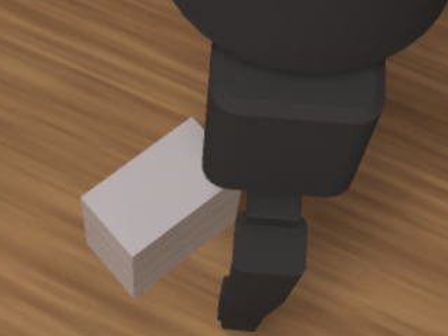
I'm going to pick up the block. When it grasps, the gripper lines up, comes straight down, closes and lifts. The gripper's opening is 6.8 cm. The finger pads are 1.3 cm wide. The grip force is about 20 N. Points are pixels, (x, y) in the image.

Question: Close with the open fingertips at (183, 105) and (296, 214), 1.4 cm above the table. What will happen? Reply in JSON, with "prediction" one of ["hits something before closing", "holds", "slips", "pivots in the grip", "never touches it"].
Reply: {"prediction": "never touches it"}
